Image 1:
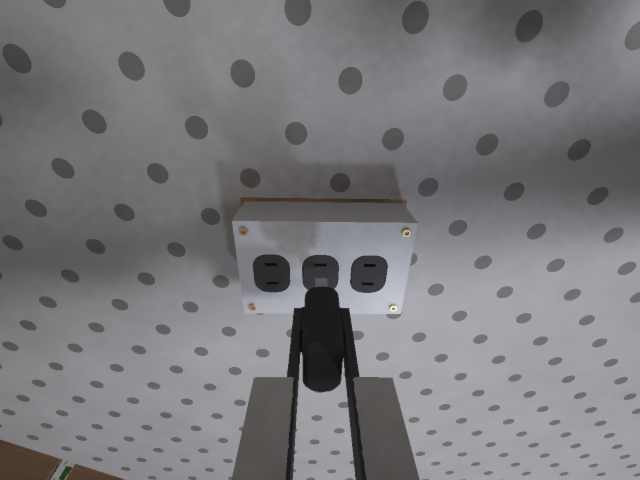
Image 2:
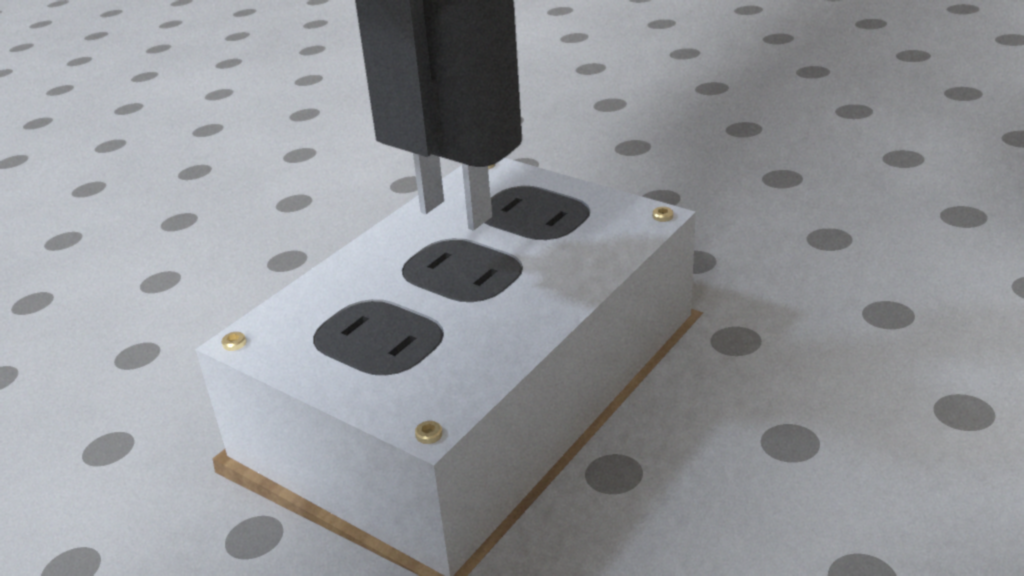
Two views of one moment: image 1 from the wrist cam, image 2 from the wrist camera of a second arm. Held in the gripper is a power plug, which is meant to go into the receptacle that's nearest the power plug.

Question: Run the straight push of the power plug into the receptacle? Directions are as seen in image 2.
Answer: Yes. It's lined up and straight, so guide it straight in.
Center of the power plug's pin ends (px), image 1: x=320, y=288
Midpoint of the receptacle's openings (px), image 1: x=320, y=274
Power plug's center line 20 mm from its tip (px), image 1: x=321, y=315
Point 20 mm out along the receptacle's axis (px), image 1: x=320, y=296
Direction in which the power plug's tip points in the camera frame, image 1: [-0.01, -0.46, 0.89]
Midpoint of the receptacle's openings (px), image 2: x=462, y=268
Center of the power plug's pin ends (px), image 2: x=456, y=216
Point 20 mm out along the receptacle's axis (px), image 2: x=453, y=188
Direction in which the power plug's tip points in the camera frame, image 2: [0.06, 0.81, 0.58]
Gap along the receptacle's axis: 13.4 mm
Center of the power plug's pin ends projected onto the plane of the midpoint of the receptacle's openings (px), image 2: x=461, y=268
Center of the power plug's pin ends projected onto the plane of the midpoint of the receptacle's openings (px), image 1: x=320, y=274
